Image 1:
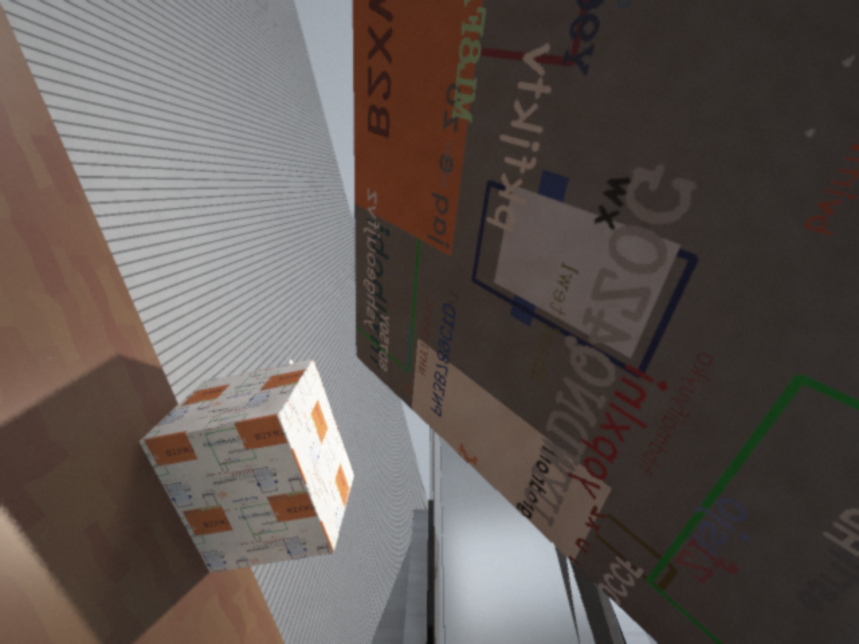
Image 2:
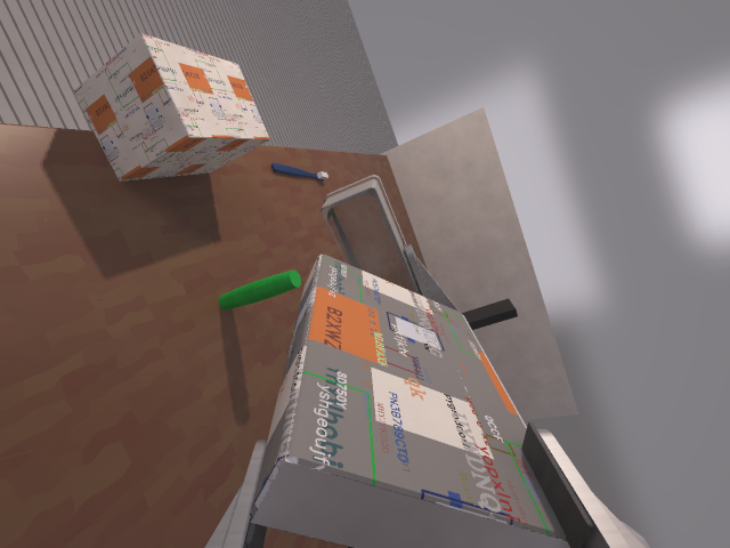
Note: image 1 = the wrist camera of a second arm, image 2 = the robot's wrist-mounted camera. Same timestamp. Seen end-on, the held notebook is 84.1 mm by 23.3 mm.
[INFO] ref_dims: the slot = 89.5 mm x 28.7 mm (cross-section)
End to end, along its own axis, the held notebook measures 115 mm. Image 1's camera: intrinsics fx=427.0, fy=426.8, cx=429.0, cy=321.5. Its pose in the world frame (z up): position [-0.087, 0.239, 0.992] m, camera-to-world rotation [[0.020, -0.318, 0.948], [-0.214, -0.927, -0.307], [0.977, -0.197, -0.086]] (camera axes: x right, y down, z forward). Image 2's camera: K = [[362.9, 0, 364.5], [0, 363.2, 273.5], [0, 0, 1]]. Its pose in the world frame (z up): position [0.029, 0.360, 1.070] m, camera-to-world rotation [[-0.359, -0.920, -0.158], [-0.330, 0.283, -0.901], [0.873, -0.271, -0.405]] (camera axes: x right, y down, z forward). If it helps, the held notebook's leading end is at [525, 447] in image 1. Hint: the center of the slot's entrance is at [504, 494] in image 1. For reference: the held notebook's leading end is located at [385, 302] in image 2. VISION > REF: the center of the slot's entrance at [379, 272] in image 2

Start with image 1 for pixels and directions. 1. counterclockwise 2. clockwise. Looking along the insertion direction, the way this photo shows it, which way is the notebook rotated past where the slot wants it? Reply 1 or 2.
1
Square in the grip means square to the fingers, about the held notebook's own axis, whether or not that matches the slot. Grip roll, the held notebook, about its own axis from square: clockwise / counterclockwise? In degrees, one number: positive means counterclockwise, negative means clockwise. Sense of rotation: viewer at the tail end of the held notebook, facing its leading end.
-26.0
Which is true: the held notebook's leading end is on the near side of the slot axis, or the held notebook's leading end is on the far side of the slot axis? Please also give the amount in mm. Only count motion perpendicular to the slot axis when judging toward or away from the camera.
Near side, 7 mm
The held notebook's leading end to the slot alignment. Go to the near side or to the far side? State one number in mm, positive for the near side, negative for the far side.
-7
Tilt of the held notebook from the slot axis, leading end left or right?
Left
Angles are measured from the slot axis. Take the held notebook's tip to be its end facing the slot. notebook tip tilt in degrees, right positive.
-6.4
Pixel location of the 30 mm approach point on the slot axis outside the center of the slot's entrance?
[515, 395]
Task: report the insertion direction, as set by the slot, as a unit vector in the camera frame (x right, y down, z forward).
[0.02, 0.85, 0.53]
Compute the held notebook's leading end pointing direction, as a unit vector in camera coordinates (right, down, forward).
[-0.09, 0.83, 0.55]
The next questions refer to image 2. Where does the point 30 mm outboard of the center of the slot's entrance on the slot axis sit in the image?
[377, 297]
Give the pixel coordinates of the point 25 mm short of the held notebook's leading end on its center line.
[390, 328]
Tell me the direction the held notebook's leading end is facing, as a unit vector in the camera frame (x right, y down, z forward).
[-0.05, -0.41, 0.91]
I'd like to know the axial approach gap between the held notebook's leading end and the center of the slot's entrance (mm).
23 mm
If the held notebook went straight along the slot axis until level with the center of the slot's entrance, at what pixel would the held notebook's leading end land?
[385, 282]
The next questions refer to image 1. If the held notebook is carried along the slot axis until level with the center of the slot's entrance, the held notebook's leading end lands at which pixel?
[514, 523]
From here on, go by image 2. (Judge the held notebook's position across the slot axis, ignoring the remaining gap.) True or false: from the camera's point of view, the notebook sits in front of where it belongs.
False
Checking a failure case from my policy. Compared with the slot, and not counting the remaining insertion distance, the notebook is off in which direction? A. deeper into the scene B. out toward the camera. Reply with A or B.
A
